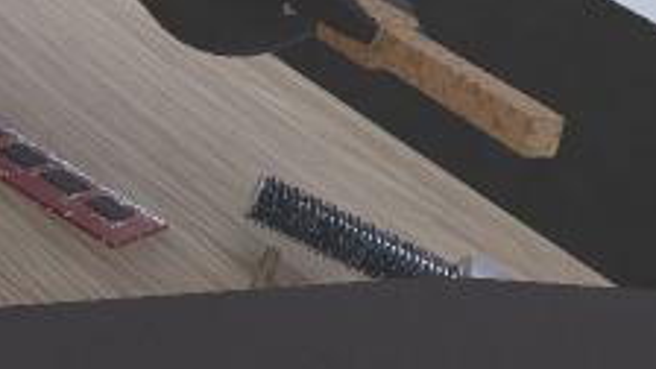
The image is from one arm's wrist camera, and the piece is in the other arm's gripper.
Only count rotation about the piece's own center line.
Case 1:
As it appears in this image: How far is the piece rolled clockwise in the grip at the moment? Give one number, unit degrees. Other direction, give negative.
-17.9
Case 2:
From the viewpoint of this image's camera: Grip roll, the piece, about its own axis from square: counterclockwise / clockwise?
counterclockwise
